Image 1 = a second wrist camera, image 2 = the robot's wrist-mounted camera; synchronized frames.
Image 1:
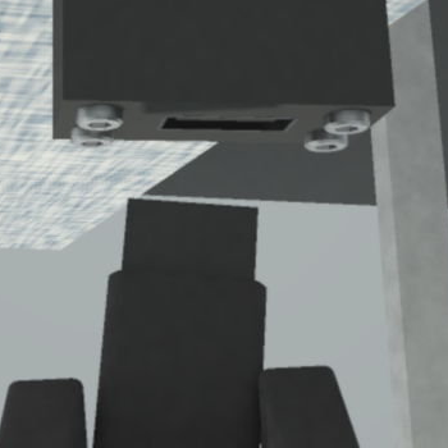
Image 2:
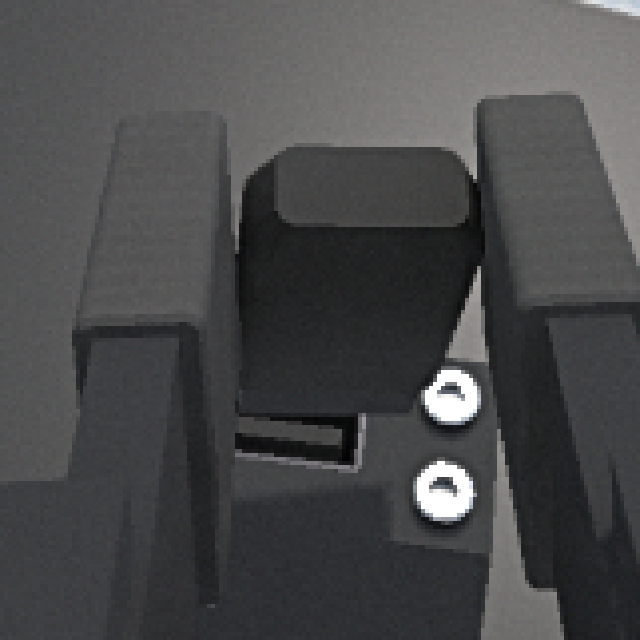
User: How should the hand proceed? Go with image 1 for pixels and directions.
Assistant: Tilt the gripped connector's tail end 6° right and 5° to the far side, pivoting on its tip. Turn it 9° clockwise, as seen from its tail end. Shift the gripped connector 5.3 mm right and 1.6 mm to the far side. Then push it straight in.
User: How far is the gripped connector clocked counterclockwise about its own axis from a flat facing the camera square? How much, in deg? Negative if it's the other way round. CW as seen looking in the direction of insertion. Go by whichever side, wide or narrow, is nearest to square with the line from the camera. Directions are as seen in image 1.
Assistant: 0
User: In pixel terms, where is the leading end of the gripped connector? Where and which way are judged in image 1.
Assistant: (192, 208)
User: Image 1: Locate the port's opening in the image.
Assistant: (226, 123)
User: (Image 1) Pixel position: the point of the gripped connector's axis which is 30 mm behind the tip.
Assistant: (177, 427)
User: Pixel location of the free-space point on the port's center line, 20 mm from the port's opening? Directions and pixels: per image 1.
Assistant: (232, 261)
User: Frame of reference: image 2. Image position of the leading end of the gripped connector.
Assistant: (323, 385)
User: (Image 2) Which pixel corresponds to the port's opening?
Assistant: (276, 426)
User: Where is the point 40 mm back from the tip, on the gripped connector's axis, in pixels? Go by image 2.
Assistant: (363, 218)
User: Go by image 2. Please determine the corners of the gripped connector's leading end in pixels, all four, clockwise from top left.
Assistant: (237, 354), (406, 355), (410, 416), (237, 416)
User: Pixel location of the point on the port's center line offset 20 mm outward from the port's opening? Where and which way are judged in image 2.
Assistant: (270, 340)
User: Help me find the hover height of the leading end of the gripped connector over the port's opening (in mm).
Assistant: 12.6 mm
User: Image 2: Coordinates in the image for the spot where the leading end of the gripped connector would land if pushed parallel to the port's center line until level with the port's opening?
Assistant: (324, 437)
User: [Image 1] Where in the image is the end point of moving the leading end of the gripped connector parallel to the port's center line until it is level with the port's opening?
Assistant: (189, 122)
